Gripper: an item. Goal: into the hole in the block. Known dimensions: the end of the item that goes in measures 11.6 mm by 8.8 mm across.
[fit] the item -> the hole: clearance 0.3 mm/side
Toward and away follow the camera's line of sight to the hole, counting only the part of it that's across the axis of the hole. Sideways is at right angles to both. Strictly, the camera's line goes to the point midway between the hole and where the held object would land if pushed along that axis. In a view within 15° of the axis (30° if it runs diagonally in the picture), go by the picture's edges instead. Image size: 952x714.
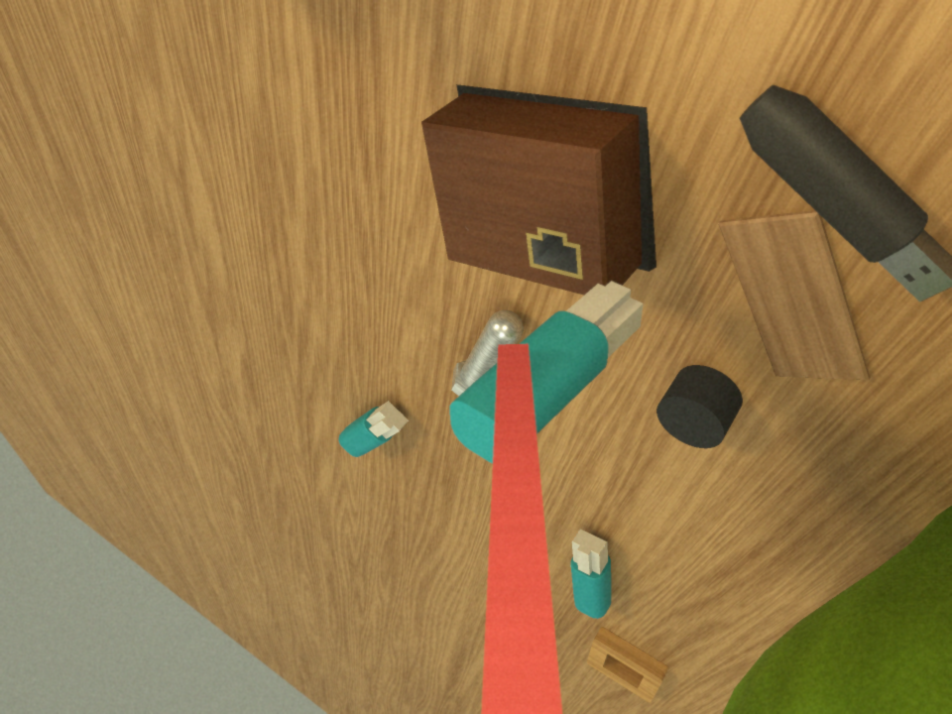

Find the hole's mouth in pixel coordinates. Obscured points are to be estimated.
[554, 255]

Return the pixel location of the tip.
[619, 304]

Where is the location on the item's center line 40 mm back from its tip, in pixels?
[506, 407]

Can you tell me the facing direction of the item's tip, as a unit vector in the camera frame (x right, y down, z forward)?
[0.65, -0.54, 0.54]

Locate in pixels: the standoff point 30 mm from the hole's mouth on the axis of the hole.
[481, 327]

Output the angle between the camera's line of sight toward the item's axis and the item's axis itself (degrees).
47 degrees

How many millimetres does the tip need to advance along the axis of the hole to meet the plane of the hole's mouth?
5 mm

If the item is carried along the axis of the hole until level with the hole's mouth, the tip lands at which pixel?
[630, 292]

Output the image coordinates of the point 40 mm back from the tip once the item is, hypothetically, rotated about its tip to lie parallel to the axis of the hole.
[523, 417]

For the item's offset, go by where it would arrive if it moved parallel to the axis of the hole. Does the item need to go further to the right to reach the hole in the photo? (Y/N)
N

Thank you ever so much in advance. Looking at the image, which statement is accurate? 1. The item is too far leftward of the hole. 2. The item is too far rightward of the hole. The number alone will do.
2

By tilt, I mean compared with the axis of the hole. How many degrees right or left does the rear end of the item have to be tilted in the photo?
5° right.

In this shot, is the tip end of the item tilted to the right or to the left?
It's tilted to the right.

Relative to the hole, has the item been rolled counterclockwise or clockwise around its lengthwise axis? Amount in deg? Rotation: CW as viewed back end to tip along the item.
Clockwise, 7 degrees

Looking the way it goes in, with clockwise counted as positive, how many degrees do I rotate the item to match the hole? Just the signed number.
-7

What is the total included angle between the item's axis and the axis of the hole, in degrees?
6 degrees
